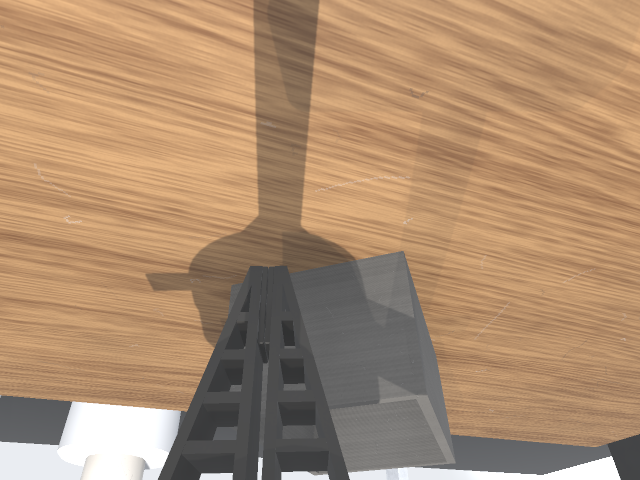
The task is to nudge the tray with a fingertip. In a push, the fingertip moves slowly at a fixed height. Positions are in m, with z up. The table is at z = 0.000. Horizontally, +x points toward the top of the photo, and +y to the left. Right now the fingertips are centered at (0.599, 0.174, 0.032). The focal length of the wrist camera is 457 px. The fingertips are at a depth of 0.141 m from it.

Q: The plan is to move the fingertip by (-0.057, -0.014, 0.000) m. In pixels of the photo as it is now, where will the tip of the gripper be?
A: (315, 353)

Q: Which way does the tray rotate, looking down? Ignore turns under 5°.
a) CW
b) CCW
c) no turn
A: c

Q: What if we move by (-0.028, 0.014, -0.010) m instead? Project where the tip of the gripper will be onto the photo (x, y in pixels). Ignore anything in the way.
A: (240, 296)

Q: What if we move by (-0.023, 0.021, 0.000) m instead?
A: (217, 315)

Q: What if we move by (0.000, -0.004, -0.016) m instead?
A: (286, 236)

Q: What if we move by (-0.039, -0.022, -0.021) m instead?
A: (335, 285)

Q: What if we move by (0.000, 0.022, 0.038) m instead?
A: (178, 402)

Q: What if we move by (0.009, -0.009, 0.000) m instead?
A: (299, 261)

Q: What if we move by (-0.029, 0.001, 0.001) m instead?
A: (274, 324)
